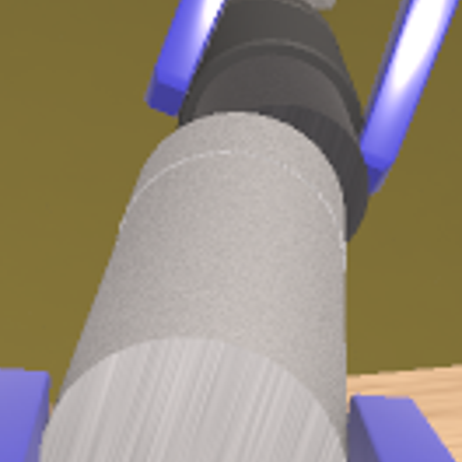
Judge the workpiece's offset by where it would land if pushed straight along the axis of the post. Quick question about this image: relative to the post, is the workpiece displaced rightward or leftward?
It's displaced leftward.

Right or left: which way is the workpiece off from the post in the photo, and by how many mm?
Left, 6 mm

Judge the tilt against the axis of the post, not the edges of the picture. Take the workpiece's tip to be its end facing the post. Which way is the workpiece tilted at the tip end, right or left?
Right

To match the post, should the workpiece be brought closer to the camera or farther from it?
Closer

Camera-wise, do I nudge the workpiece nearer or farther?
nearer

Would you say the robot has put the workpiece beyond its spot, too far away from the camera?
Yes
